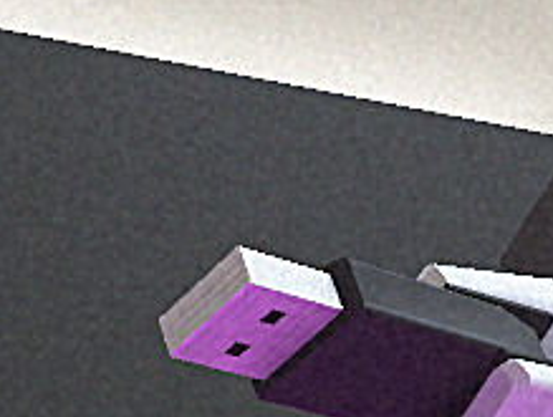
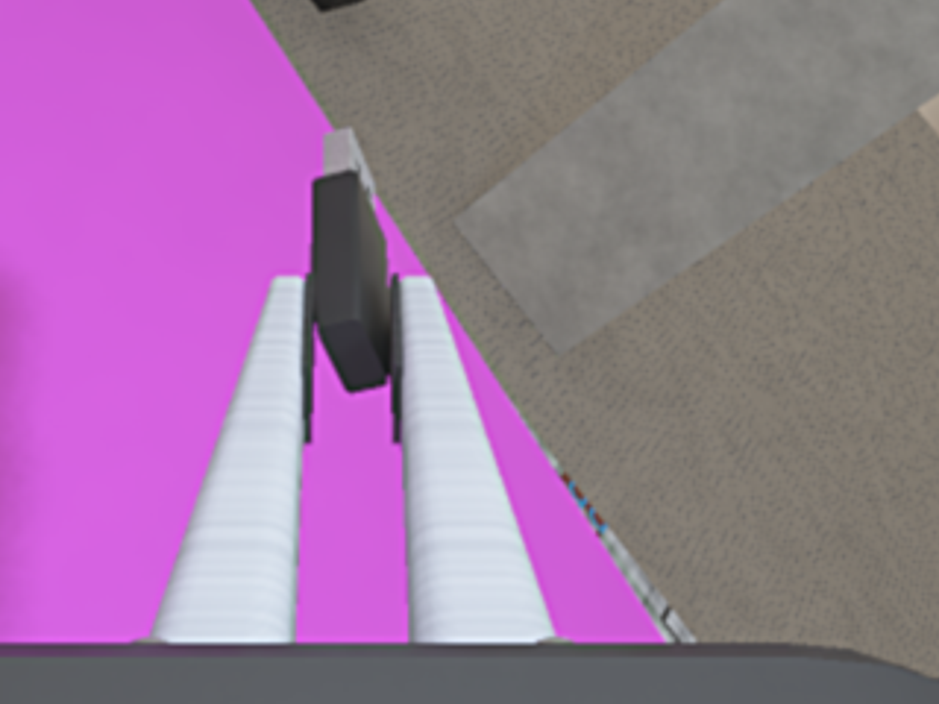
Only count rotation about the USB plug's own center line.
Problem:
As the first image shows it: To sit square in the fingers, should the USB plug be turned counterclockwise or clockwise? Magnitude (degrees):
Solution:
Counterclockwise, 18°

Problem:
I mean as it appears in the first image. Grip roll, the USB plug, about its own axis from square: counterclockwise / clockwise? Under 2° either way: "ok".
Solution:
Clockwise

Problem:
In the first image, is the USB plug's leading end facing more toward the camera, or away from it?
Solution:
Toward

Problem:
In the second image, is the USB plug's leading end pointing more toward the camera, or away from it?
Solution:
Away

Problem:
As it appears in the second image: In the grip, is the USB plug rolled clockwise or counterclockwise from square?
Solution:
Counterclockwise

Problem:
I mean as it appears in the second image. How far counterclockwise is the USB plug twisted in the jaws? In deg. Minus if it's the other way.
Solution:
18
